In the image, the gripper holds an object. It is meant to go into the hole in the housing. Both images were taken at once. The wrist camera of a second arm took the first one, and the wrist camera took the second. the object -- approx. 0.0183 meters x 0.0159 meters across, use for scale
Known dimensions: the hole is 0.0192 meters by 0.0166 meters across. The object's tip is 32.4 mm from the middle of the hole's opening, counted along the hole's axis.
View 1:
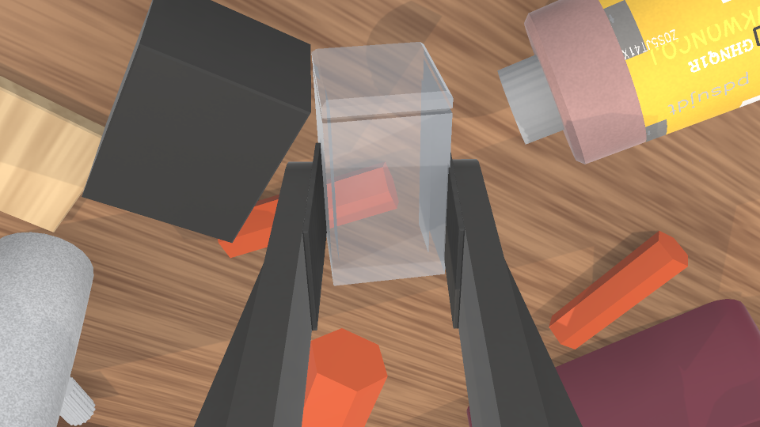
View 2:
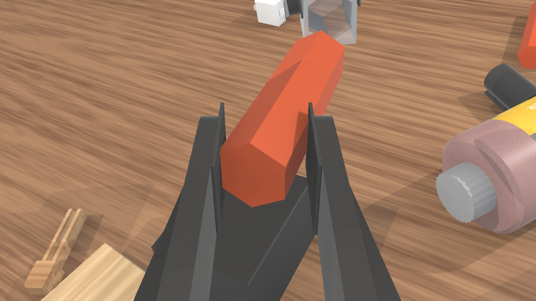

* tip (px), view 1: (349, 358)
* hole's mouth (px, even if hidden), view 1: (380, 242)
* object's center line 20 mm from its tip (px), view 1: (324, 417)
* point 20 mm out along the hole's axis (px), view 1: (381, 320)
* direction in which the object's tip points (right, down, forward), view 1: [0.30, -0.80, -0.52]
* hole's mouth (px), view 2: (330, 16)
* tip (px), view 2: (319, 56)
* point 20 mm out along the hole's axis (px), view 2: (336, 35)
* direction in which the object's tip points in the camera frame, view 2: [0.31, -0.55, 0.77]
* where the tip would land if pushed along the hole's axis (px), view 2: (311, 24)
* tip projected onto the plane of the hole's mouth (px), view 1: (342, 238)

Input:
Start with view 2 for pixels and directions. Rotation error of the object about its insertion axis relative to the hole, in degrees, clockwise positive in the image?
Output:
+4.5

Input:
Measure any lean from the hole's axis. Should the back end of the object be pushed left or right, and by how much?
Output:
Right, 18.4°

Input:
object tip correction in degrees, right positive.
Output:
-18.4

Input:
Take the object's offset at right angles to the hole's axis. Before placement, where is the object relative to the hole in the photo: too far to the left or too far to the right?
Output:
It's too far to the left.

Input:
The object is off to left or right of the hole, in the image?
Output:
Left

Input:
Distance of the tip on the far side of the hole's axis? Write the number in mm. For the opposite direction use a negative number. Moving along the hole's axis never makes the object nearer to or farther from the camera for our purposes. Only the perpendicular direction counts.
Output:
+0.6
